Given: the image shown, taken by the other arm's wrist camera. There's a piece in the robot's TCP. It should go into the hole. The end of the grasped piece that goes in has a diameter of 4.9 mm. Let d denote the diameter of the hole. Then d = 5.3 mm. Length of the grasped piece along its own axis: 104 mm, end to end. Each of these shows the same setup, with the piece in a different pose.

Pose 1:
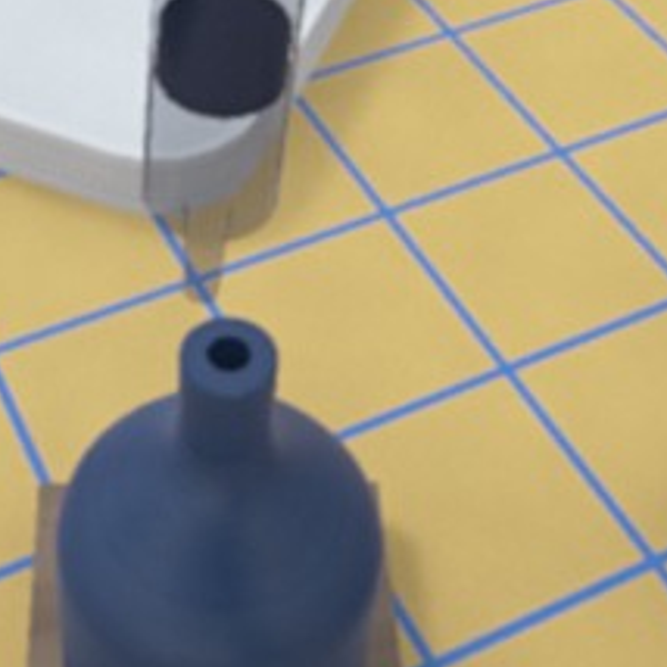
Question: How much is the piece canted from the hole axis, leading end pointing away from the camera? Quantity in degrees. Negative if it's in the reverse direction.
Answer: 1
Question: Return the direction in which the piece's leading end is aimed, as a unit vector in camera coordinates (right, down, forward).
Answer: [-0.05, 0.75, 0.66]
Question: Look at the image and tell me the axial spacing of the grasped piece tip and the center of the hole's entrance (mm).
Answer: 13.8 mm

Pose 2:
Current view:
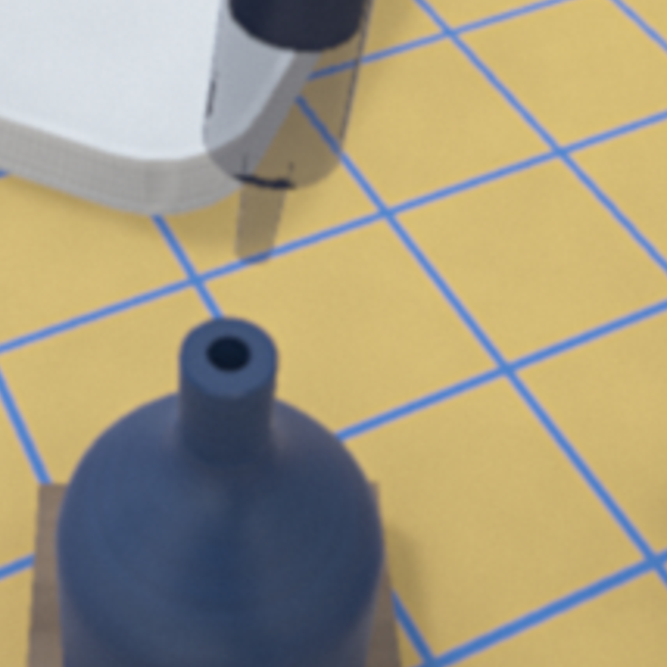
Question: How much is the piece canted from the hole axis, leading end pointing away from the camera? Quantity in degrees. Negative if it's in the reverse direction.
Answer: -2
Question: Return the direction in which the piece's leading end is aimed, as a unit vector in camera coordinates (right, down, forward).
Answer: [-0.09, 0.78, 0.61]
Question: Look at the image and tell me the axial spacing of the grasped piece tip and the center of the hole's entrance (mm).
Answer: 20.8 mm

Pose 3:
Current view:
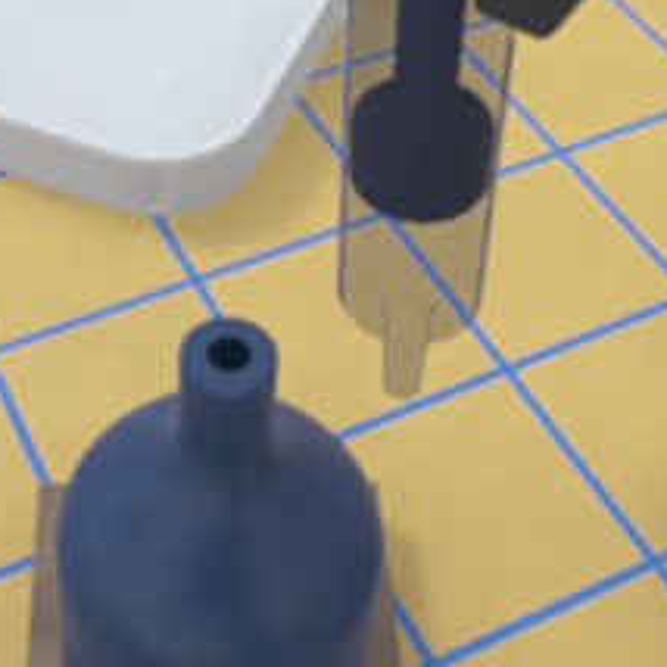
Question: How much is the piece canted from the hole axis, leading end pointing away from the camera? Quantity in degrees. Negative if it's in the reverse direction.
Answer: 2
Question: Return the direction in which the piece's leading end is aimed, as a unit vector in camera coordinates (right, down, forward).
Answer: [0.05, 0.75, 0.66]
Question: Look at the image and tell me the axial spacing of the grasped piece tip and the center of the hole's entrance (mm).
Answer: 12.7 mm

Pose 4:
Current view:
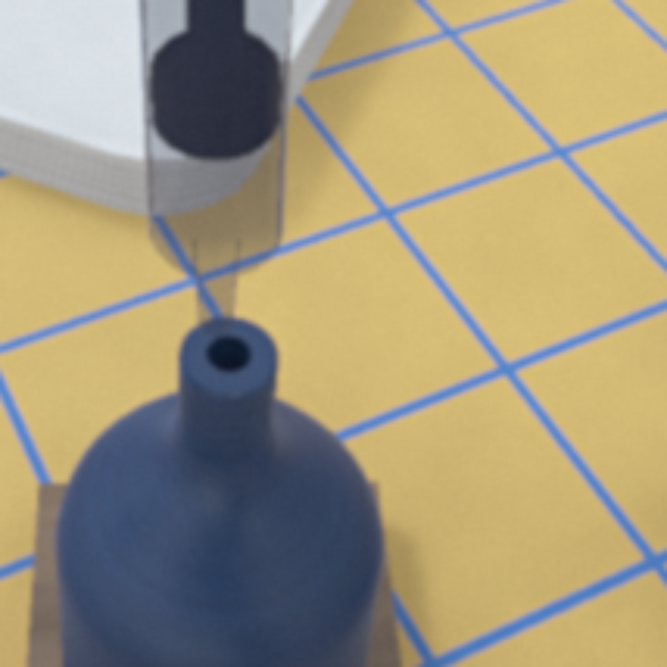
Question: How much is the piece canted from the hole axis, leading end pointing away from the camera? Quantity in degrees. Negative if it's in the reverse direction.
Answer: 2
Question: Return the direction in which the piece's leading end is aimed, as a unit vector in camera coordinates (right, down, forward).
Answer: [0.02, 0.75, 0.66]
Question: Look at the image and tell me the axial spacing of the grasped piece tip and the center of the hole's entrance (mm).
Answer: 8.3 mm

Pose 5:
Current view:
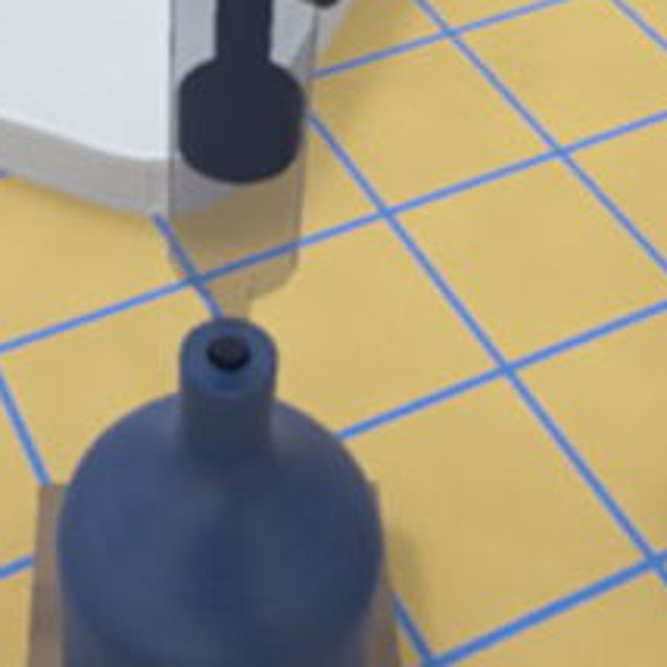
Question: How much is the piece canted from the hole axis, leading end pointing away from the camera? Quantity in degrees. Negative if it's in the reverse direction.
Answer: 0
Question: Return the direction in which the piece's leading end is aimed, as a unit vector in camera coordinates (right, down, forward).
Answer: [-0.01, 0.77, 0.63]
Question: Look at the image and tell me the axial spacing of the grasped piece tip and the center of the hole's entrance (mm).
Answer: 3.0 mm

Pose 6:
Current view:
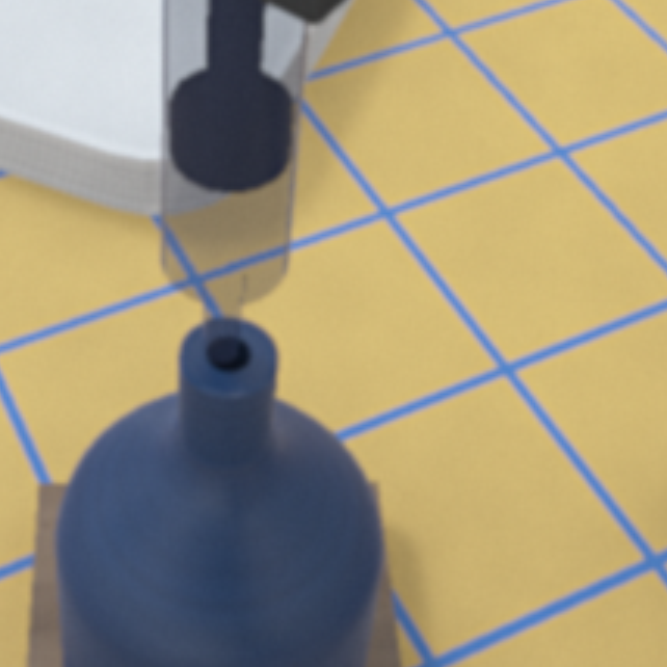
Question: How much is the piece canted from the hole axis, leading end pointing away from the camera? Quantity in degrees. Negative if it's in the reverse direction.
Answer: 0
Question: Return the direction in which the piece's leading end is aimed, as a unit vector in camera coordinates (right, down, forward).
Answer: [-0.01, 0.77, 0.64]
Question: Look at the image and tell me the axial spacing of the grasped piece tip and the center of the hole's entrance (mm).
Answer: 0.2 mm

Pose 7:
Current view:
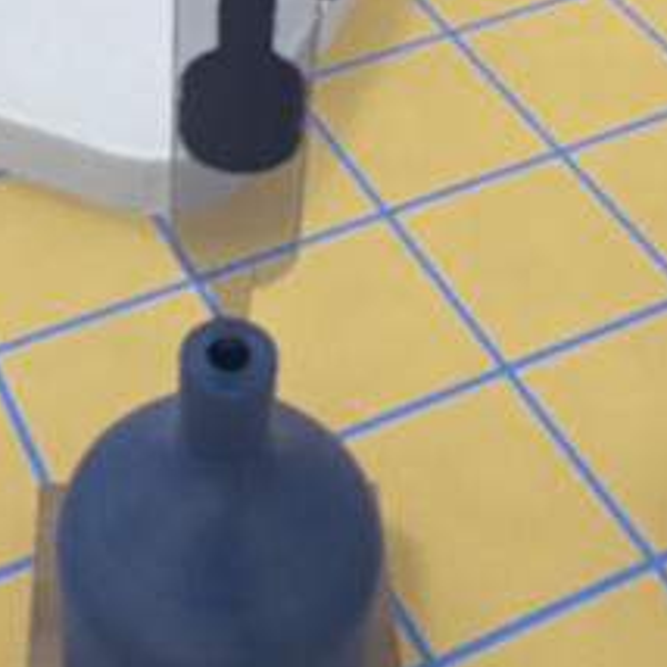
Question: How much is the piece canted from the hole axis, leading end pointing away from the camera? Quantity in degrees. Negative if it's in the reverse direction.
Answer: 0
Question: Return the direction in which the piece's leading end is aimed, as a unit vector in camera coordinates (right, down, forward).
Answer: [-0.01, 0.77, 0.64]
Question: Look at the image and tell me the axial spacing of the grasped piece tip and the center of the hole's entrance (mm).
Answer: 3.2 mm
